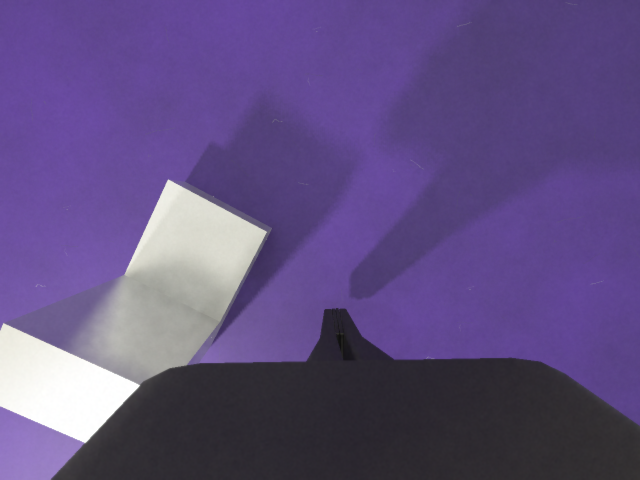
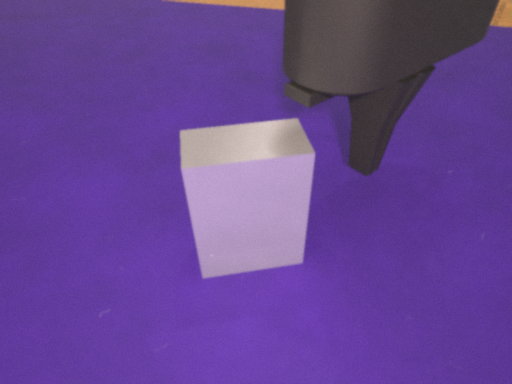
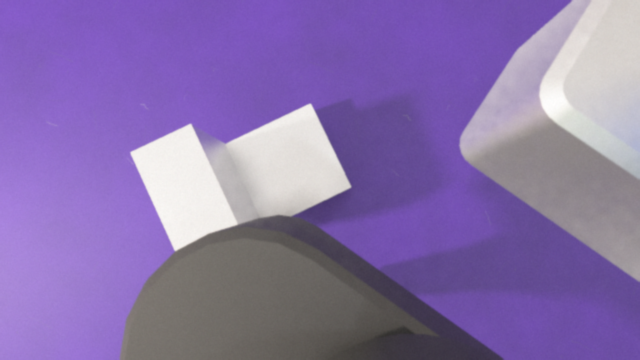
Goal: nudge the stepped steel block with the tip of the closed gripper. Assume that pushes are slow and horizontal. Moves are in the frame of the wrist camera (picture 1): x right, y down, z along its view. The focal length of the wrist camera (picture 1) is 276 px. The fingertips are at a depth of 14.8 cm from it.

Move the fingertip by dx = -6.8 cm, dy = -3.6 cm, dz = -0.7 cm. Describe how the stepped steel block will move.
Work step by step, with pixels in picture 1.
The push goes from (335, 321) to (203, 255).
In picture 1, it goes mostly left.
The center of mass is at (161, 307). Projected to the push's height, it's at (175, 297).
The push's line passes above the center of mass.
Pushing left, above the center of mass, turns it counterclockwise.
Answer: It slides, and turns counterclockwise by about 30° (seen from above).

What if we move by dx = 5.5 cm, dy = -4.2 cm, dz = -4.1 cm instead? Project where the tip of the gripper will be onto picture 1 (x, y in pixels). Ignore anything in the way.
(481, 242)
